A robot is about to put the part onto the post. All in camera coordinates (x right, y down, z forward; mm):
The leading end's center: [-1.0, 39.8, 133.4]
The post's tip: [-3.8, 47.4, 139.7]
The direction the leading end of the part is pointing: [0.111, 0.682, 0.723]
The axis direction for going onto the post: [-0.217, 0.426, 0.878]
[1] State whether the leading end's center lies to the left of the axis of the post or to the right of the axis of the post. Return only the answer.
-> right

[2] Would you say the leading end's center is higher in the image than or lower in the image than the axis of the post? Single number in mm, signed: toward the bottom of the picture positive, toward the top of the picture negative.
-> -4.0

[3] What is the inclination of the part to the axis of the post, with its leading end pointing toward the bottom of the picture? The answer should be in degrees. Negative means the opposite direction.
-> 17.4

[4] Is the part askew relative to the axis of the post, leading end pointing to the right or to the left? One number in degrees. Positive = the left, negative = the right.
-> -18.3
